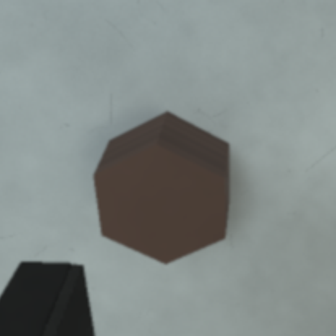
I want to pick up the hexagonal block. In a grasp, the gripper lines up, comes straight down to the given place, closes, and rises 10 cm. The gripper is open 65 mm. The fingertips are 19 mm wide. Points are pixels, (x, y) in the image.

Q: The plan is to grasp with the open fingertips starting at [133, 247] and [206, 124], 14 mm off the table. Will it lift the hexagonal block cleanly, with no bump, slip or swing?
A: Yes.
